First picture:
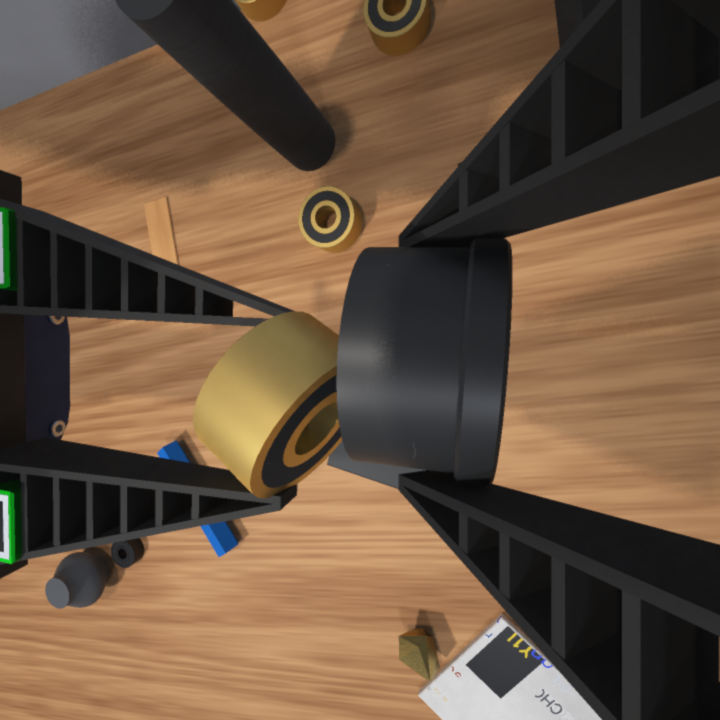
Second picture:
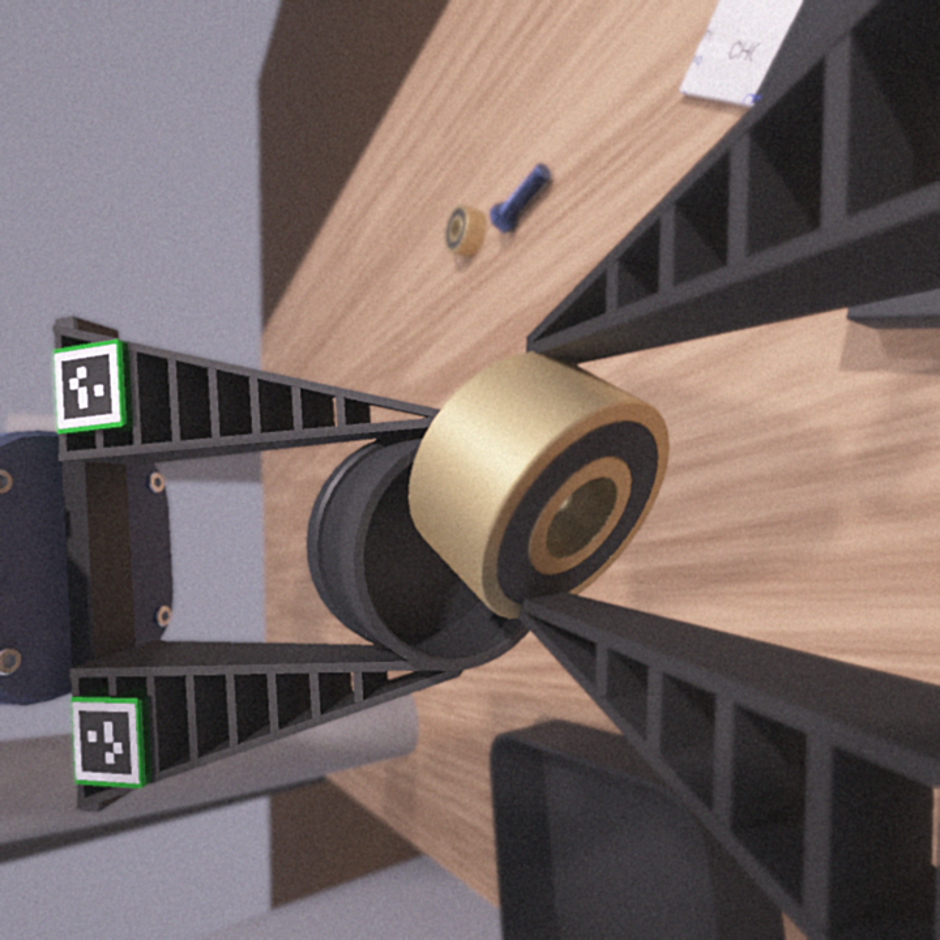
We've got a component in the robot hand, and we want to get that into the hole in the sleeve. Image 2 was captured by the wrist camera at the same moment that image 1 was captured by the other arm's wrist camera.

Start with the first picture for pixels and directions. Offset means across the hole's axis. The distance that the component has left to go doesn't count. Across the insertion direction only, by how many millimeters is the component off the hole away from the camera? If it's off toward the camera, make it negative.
+3.4 mm

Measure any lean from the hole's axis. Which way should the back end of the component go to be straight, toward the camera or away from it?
Toward the camera, by 8.5°.

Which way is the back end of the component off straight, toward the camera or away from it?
Away from the camera, by 8.5°.

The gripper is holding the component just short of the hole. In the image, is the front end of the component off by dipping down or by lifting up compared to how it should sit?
down

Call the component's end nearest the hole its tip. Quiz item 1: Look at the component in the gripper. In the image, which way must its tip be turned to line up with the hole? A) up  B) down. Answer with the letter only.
A

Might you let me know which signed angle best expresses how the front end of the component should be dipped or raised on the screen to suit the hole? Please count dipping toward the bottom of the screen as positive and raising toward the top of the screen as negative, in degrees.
-31.1°

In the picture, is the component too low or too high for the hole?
It's too low in the picture.

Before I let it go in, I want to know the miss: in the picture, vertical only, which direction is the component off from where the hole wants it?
Down
